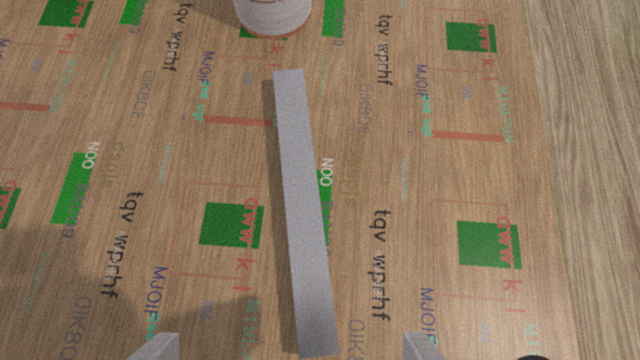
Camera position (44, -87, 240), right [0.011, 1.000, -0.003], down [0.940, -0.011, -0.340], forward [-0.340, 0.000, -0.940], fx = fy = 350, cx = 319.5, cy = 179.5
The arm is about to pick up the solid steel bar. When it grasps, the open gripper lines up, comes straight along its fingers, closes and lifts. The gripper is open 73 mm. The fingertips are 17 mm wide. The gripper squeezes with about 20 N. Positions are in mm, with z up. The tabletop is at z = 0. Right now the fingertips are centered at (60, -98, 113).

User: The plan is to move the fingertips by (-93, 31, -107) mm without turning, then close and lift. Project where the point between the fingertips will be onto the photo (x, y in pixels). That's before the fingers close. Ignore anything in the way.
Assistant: (348, 189)

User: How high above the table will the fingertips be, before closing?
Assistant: 6 mm

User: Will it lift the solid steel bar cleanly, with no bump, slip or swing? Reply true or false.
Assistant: false
